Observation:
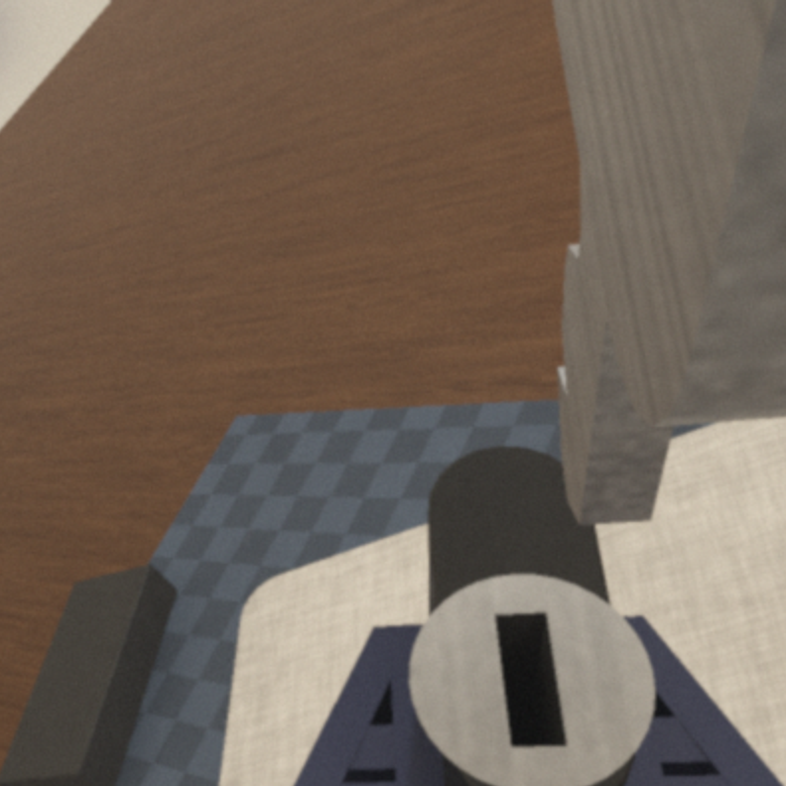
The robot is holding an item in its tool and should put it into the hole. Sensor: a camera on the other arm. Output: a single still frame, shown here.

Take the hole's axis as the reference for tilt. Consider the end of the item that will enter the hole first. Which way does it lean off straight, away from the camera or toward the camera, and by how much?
Away from the camera, 5°

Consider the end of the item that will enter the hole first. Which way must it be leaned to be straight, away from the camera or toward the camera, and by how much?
Toward the camera, 5°

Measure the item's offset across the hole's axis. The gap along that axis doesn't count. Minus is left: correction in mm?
-1 mm

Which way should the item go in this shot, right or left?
It should go left.

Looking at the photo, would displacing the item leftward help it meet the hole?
Yes

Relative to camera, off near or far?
Far

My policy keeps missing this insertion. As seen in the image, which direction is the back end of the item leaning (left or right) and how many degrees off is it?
Left, 2 degrees
